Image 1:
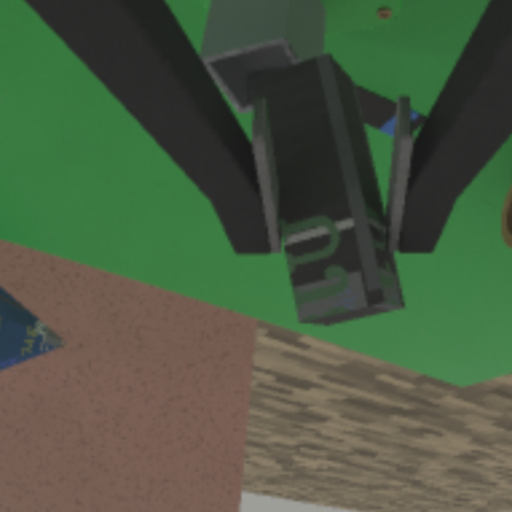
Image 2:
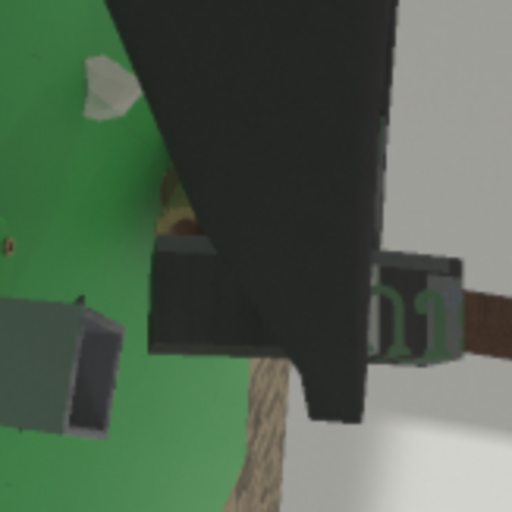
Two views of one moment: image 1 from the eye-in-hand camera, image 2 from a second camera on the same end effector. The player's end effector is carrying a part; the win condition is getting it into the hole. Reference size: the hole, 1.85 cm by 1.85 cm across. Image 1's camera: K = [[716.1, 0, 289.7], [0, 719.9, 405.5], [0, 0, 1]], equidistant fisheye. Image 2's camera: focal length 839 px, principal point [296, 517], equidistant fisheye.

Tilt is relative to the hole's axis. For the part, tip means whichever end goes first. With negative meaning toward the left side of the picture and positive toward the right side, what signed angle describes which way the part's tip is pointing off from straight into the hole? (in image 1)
-16°
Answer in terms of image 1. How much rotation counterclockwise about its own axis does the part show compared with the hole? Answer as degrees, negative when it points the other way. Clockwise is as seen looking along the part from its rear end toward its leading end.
+1
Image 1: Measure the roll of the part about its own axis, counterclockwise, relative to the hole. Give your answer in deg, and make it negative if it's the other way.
+1
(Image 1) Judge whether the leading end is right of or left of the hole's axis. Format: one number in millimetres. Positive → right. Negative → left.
+9.9
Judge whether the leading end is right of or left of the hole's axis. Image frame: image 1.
right
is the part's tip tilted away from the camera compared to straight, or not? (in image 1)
no
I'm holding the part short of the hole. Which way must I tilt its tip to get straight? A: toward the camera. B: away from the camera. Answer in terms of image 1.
B
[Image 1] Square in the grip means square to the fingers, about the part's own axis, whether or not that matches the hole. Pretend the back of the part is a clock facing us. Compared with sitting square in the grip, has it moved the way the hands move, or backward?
It has moved backward, 18°.
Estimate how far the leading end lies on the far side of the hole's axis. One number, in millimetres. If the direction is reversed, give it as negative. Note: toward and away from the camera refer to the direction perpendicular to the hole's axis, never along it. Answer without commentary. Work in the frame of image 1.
-12.1
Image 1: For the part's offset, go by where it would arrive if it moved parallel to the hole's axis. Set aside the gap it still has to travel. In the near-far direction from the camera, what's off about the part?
It's too near the camera.
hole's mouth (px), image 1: [260, 79]
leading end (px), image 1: [304, 80]
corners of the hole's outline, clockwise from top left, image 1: [208, 63], [281, 45], [310, 94], [242, 109]
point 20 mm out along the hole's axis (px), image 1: [252, 144]
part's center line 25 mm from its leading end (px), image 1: [327, 185]
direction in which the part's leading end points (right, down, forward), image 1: [-0.19, -0.98, 0.00]
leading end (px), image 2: [151, 297]
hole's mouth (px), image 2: [97, 377]
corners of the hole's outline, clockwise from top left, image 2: [87, 317], [122, 334], [106, 430], [69, 425]
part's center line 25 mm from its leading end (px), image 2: [295, 304]
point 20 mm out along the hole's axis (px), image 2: [203, 391]
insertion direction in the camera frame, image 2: [-0.98, -0.16, 0.11]
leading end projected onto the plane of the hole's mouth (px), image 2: [98, 291]
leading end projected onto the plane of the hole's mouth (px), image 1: [306, 49]
